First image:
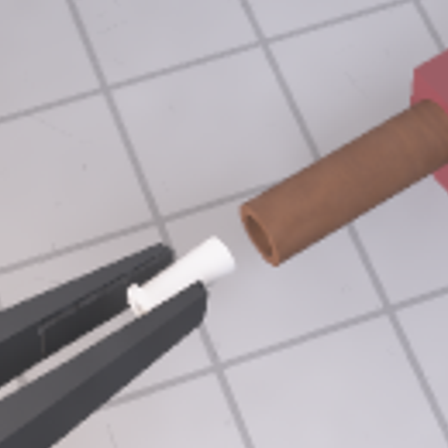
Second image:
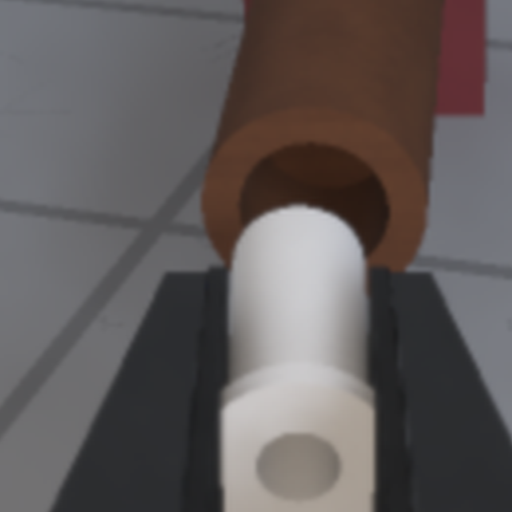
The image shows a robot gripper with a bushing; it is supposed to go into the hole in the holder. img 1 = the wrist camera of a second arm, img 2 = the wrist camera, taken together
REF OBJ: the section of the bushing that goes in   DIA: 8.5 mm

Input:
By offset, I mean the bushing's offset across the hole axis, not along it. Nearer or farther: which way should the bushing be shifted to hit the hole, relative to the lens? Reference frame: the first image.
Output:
Farther

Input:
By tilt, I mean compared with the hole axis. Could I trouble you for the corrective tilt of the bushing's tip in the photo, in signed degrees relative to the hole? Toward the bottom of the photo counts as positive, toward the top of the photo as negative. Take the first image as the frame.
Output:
+4.5°

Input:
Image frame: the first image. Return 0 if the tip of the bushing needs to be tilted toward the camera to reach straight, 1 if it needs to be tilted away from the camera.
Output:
0

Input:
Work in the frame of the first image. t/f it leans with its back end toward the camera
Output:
true

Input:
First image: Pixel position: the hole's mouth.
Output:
[259, 235]

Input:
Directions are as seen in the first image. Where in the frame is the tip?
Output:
[223, 253]

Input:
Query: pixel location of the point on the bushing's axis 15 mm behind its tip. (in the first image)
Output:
[168, 291]

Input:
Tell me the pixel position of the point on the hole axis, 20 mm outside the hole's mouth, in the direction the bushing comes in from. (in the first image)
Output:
[183, 280]

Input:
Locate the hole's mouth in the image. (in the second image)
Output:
[314, 209]

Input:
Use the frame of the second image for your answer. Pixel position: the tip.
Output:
[298, 264]

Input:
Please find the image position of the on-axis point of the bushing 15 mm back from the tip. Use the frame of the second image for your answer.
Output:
[298, 392]

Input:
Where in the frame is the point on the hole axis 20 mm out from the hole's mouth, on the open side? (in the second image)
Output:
[287, 368]

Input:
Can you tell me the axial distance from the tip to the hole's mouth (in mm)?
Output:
9

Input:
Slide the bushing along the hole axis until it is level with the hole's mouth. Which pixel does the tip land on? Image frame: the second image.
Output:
[310, 195]

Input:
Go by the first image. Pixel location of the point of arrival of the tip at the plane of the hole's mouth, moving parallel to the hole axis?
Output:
[258, 232]
